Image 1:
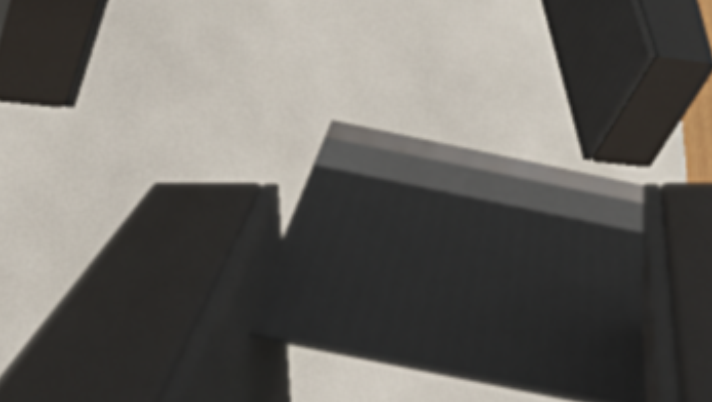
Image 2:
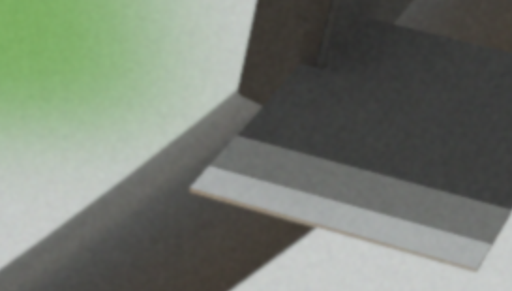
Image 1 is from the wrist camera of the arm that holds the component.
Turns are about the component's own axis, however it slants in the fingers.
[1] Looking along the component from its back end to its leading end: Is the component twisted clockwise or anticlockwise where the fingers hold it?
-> clockwise
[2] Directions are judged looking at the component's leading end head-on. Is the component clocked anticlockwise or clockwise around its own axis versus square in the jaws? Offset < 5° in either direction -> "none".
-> anticlockwise
